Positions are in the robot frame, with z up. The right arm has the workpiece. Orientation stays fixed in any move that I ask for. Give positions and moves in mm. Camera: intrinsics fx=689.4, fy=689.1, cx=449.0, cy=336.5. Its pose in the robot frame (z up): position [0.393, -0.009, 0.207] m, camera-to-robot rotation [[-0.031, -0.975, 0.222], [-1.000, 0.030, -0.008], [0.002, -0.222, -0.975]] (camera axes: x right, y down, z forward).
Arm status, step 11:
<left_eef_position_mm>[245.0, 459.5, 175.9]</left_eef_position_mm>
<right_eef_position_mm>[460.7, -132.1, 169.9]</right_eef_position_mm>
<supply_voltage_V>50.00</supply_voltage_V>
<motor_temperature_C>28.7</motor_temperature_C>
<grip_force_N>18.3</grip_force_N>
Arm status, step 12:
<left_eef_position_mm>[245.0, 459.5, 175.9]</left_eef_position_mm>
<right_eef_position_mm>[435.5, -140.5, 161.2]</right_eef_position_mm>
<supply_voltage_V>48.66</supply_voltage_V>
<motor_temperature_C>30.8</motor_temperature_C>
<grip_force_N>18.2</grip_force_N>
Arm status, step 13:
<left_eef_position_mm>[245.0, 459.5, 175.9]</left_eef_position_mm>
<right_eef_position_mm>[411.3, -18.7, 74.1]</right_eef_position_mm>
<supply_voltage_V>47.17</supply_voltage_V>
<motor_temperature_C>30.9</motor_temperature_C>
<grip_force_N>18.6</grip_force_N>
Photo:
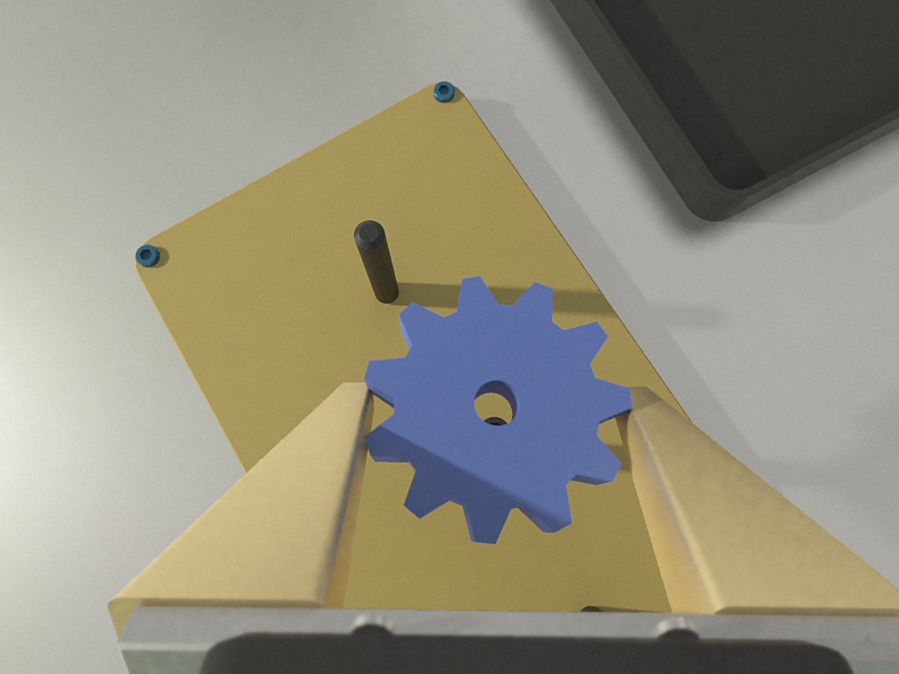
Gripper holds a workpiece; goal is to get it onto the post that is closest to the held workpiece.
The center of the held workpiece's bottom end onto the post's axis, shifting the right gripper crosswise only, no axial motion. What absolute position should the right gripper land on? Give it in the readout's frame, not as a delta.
[408.8, -20.3, 74.1]

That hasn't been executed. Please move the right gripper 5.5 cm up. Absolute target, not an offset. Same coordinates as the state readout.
[411.3, -18.7, 129.1]
